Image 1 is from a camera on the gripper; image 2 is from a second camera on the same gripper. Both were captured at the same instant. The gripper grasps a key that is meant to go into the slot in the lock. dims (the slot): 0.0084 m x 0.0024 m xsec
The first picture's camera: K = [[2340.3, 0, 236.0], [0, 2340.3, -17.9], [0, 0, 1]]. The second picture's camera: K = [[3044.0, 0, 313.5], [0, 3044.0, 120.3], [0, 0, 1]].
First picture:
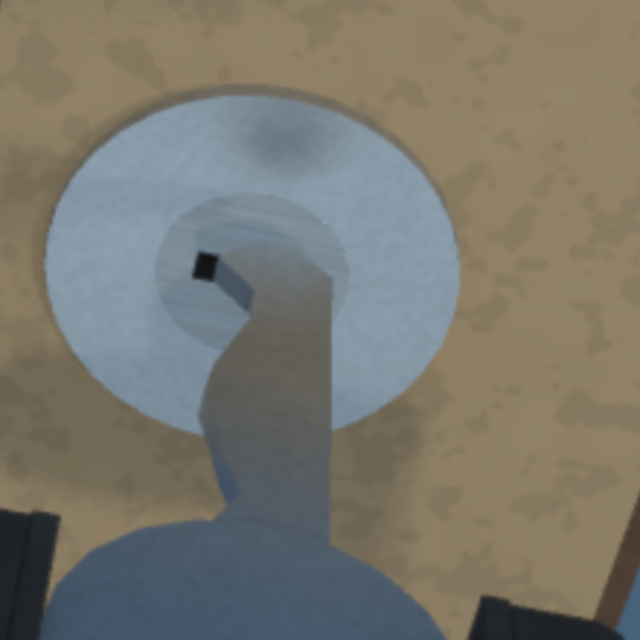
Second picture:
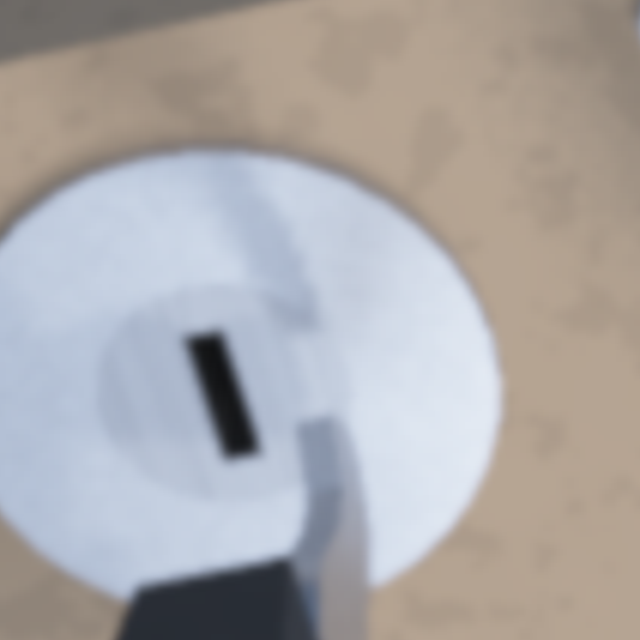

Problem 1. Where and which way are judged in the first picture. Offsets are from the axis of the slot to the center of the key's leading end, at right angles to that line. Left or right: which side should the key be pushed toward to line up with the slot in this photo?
left
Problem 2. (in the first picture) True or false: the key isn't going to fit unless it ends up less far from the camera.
False
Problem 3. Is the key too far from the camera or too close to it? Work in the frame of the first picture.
Too close to the camera, by 6 mm.
